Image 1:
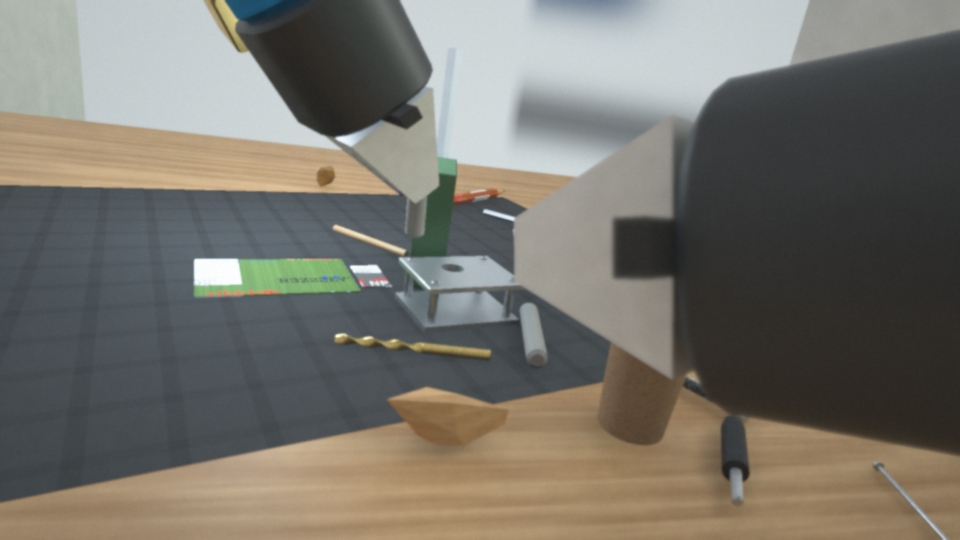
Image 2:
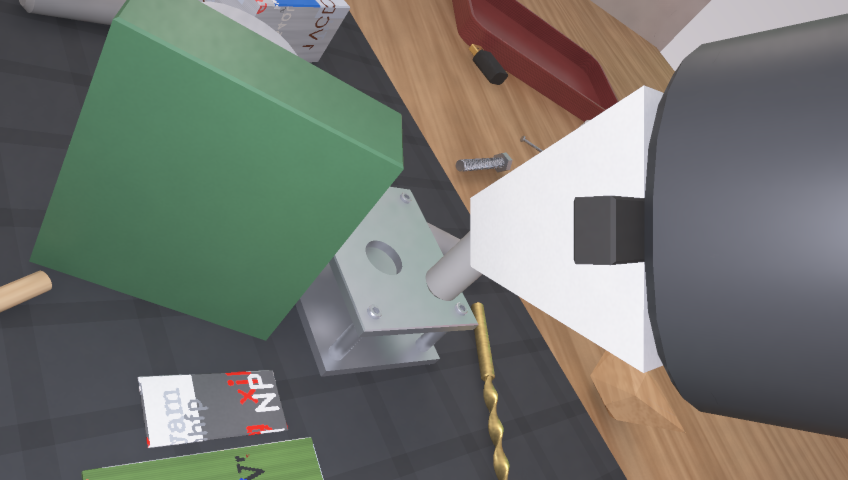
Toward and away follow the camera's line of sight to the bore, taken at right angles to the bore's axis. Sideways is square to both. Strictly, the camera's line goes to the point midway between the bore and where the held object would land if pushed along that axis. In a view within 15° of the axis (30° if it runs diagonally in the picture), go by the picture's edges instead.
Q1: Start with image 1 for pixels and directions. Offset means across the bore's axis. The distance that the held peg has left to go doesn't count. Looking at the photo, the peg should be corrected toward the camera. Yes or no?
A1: No
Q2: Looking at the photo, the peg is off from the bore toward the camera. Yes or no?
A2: Yes
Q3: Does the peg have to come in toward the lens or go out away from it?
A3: out
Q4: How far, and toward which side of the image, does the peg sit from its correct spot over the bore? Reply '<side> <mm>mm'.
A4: left 23.0mm
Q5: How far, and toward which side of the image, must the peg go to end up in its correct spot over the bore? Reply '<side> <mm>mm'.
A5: right 23.0mm
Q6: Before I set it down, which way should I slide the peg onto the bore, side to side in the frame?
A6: Right
